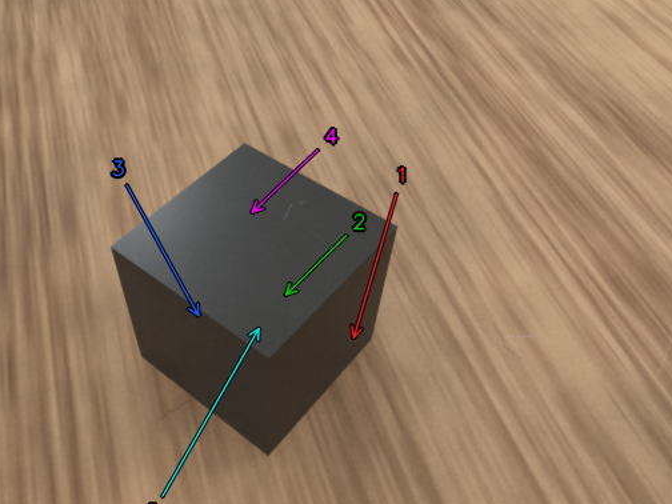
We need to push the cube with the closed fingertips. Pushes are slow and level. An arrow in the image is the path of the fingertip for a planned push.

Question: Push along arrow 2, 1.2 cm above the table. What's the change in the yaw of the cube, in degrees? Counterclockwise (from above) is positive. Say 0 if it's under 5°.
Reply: 0
